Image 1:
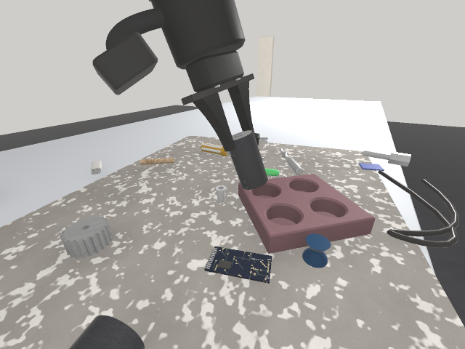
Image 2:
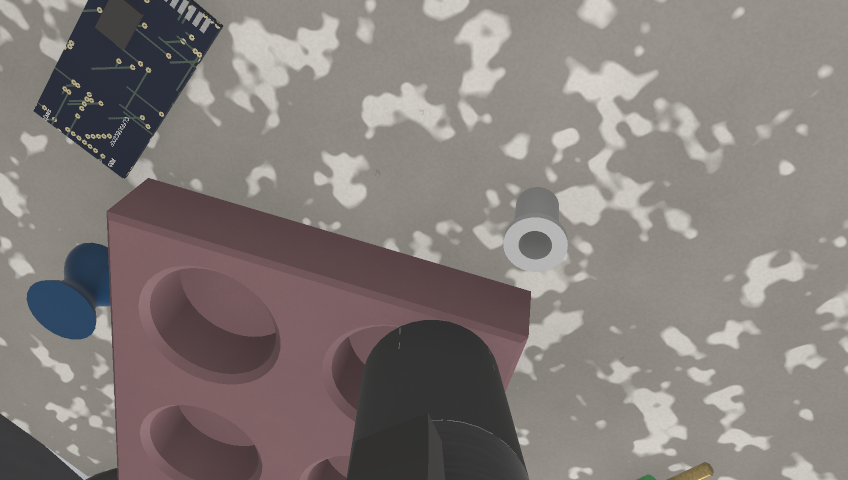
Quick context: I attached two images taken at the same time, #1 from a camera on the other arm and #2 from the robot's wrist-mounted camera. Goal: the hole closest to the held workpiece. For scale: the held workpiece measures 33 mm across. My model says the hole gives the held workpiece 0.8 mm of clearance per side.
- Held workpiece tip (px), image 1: (254, 182)
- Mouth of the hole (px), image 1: (265, 189)
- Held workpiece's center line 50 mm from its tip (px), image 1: (242, 144)
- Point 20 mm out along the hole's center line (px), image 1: (266, 174)
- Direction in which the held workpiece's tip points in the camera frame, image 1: [0.33, 0.88, 0.36]
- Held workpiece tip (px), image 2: (430, 382)
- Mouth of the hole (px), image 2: (394, 384)
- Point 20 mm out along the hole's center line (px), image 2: (376, 444)
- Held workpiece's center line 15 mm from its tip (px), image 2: (432, 416)
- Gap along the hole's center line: 6.6 mm
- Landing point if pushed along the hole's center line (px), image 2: (435, 364)
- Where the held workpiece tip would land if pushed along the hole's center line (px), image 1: (254, 187)

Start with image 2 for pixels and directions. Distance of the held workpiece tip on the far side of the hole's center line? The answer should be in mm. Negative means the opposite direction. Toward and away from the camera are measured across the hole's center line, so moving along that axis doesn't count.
-10.4

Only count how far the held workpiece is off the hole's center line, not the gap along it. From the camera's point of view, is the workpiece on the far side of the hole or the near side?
The near side

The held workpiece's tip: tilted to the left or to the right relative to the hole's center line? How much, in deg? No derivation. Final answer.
Left, 7.3°

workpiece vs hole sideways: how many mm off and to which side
8.6 mm, right

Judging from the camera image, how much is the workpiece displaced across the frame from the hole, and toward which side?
8.6 mm toward the right

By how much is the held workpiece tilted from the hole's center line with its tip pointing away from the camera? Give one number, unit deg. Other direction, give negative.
17.2

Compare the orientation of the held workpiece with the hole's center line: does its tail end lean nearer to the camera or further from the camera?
Nearer

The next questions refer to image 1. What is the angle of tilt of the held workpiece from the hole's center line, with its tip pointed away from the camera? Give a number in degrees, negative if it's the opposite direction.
-0.3

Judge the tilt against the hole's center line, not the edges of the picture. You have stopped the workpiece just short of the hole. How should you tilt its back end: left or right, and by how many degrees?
Right, 18.7°

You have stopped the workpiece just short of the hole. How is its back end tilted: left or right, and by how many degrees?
Left, 18.7°
